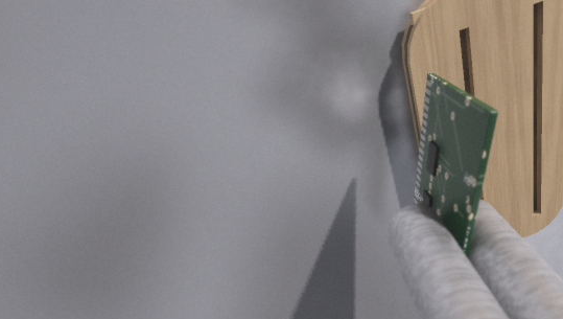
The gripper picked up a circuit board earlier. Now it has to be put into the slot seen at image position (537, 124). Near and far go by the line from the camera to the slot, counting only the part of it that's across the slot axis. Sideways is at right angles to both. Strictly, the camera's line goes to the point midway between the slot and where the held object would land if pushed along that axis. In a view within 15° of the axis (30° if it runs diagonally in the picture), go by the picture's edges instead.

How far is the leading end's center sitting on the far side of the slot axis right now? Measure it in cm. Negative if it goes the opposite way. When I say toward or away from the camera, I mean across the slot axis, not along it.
-2.22
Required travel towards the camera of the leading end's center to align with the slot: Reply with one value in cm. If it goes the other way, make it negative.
-2.22
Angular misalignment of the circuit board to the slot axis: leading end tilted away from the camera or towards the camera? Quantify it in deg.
towards, 1°
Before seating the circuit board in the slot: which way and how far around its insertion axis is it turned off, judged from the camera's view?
clockwise 15°
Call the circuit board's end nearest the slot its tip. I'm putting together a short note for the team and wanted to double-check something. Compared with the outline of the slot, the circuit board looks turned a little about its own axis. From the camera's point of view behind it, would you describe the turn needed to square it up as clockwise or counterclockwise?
Counterclockwise
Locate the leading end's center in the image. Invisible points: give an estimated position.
[416, 192]
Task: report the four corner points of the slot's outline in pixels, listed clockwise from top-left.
[533, 5], [543, 1], [541, 213], [533, 215]
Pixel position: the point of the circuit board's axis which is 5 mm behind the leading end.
[422, 199]
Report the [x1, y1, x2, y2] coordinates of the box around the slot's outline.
[533, 1, 543, 215]
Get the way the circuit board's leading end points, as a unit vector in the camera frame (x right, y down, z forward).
[-0.10, -0.56, 0.82]
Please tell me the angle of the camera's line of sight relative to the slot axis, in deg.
36°
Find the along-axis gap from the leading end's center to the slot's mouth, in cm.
1.27 cm
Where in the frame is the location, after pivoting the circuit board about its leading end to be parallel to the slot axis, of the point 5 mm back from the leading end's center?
[421, 199]
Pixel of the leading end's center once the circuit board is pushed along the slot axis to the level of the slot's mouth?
[406, 175]
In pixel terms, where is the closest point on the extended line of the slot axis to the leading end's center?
[560, 137]
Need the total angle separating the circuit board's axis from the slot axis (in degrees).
1°
